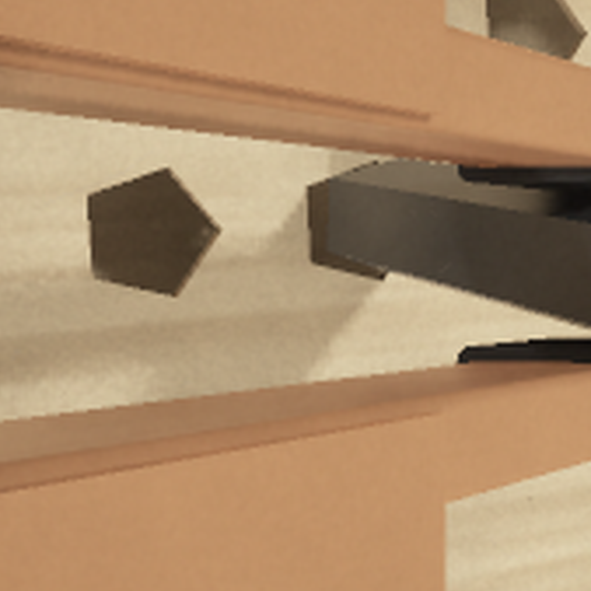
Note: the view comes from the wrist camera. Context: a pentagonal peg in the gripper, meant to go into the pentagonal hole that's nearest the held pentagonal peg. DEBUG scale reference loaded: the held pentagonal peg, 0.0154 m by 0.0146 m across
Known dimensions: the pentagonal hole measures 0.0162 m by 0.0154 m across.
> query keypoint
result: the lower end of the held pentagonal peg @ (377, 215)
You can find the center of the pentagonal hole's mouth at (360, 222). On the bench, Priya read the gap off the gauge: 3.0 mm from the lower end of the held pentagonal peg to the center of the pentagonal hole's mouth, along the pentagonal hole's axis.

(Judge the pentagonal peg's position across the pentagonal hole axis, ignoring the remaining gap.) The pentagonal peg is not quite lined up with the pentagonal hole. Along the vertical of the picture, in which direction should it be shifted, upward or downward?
Downward

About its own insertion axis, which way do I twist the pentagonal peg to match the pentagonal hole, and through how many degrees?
Counterclockwise, through 4.0 degrees.

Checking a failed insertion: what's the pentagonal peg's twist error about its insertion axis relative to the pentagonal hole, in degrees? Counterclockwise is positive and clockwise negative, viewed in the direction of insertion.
-4.0°

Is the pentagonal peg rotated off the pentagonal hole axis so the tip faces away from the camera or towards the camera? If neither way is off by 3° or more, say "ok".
ok

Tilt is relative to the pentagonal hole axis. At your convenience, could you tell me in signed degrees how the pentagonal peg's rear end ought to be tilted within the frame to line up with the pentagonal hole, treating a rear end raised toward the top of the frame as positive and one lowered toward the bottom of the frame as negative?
+3.6°

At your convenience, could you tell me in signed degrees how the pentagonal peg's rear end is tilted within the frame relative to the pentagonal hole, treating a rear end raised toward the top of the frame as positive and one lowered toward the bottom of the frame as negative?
-3.6°

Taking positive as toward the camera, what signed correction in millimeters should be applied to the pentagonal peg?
+1 mm
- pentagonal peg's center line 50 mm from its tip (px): (550, 252)
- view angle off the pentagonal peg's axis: 21.1°
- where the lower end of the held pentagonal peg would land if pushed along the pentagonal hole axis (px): (369, 215)
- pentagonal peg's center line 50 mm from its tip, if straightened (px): (551, 223)
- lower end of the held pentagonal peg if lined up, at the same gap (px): (368, 222)
